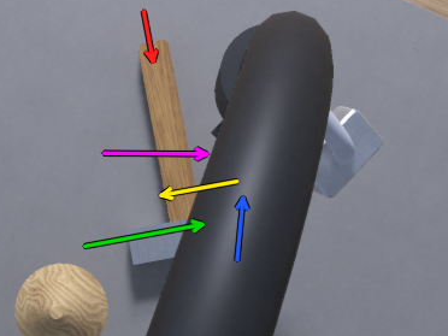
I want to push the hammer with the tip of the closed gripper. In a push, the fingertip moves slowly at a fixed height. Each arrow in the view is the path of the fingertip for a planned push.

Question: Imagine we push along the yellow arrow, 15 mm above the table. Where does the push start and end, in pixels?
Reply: From [237, 181] to [161, 195]

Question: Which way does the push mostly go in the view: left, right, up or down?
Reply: left

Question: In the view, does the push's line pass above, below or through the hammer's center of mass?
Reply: Above it

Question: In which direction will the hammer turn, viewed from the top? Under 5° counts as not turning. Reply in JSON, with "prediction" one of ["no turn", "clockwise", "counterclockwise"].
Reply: {"prediction": "counterclockwise"}
